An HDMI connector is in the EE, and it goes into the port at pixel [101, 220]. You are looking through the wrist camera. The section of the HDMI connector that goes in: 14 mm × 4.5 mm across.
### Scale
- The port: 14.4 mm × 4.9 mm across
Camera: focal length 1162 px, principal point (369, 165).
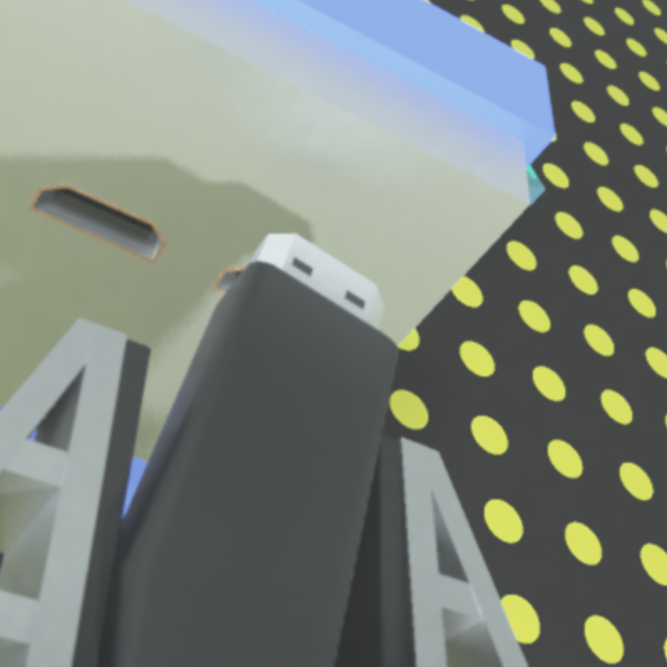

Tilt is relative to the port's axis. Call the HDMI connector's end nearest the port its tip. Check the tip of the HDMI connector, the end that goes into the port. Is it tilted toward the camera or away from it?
Away from it

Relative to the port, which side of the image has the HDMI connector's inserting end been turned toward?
Right

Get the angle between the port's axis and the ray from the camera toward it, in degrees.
44

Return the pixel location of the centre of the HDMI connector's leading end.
(324, 272)

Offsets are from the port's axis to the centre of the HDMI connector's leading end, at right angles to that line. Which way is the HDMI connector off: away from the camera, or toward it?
toward

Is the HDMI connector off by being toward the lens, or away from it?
Toward the lens, 8.9 mm.

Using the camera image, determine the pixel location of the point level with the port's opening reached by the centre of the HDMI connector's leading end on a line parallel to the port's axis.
(331, 205)

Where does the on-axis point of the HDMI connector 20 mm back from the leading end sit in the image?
(282, 407)

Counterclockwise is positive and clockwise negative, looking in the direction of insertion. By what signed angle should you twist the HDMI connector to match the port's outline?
+2°

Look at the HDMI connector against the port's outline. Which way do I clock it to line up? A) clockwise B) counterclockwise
B
